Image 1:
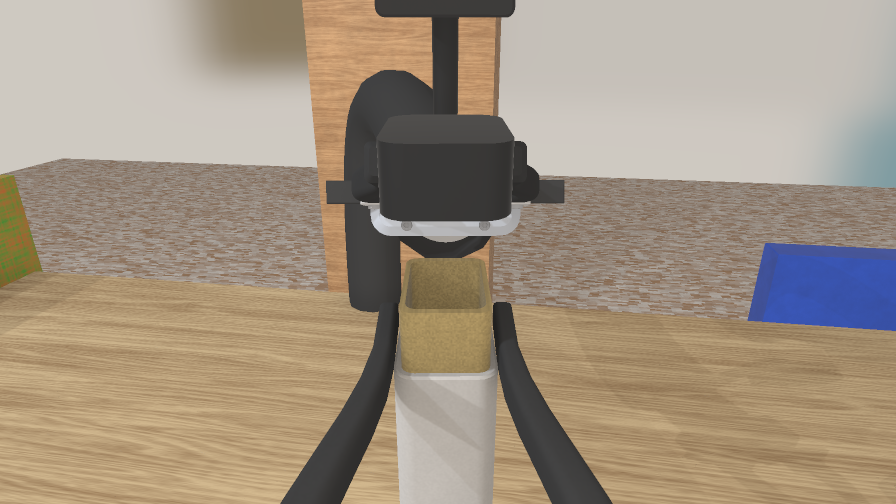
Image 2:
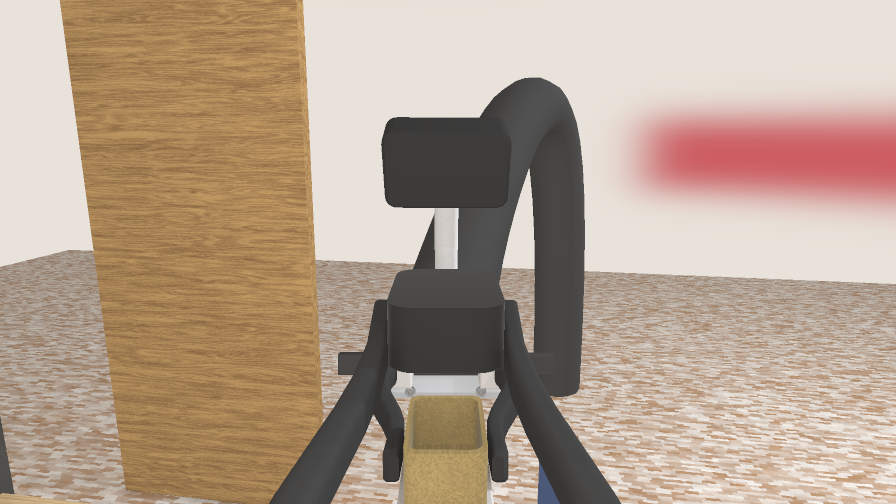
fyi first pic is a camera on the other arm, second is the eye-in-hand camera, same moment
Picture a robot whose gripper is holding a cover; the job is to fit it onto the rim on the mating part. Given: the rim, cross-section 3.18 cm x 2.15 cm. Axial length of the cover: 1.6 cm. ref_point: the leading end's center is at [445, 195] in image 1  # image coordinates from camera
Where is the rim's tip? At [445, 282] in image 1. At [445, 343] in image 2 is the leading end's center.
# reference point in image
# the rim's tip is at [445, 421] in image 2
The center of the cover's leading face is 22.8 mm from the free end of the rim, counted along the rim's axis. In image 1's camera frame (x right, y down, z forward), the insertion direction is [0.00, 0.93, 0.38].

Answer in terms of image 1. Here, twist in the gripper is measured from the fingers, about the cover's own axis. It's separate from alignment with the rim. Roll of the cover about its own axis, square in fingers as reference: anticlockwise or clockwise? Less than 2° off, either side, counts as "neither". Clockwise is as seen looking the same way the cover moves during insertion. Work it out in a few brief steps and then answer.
Across its leading end, its midline runs from [386, 195] to [505, 195]
Square in the fingers, that would run from [386, 195] to [505, 195]
So it's rolled about 0°
So: neither
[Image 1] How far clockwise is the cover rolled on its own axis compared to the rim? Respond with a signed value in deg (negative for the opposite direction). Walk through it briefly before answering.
Across its leading end, its midline runs from [386, 195] to [505, 195]
Matched to the rim, that would run from [386, 195] to [505, 195]
So it's rolled about 0°
So: 0
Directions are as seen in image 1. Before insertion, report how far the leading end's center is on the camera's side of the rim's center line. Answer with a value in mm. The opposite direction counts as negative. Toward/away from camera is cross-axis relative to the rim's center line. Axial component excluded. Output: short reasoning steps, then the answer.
Image 1: leading end at [445, 195], rim at [445, 282]
Image 2: leading end at [445, 343], rim at [445, 421]
Let g be the gap along the axis, d the offset away from image 1's camera, and s the offset to the right in image 1
s ≈ 0.0 mm
In image 1 it looks 20.6 mm out along the axis: 0.9 g + 0.43 d = 20.6
In image 2 it looks 19.9 mm out along the axis: 0.88 g - 0.48 d = 19.9
Solving: g = 22.8 mm, d = 0.3 mm
So: -0.3
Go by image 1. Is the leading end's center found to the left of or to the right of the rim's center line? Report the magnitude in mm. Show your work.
Leading end at [445, 195], rim at [445, 282]
Gap along the axis ≈ 22.8 mm
Pushed straight on, it lands at [445, 282]
Its miss has a component of 0.1 px to the right
Scale that way ≈ 3.96 px/mm
Offset = 0.1 / 3.96 = 0.0 mm
So: 0.0 mm
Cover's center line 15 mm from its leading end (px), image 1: [445, 131]
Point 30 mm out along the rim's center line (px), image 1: [445, 165]
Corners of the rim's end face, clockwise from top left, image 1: [407, 258], [484, 258], [493, 312], [397, 313]
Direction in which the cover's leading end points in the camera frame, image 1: [0.00, 0.93, 0.38]
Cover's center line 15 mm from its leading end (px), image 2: [445, 289]
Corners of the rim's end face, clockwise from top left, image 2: [410, 395], [481, 395], [489, 454], [402, 453]
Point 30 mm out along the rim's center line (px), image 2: [446, 317]
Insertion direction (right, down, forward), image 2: [0.00, 0.98, 0.20]
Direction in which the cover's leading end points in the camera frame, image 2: [0.00, 0.98, 0.20]
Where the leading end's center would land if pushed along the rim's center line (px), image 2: [445, 421]
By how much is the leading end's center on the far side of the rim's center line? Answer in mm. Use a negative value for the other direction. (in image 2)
-0.1
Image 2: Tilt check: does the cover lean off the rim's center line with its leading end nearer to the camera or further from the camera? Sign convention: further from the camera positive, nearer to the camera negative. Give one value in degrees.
0
